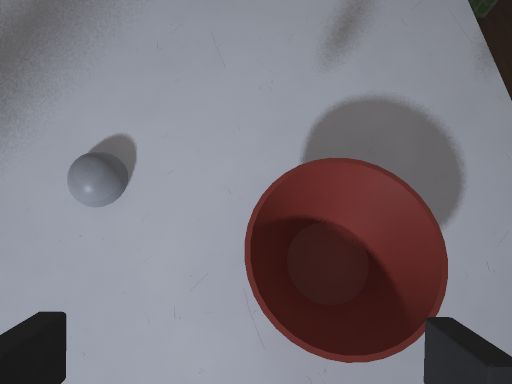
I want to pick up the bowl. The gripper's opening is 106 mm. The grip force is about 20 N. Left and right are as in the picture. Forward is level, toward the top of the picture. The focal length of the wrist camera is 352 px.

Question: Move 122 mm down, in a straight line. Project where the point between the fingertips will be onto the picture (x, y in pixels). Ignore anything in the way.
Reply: [247, 329]

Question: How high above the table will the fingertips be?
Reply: 26 mm

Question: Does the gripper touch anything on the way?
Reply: Yes
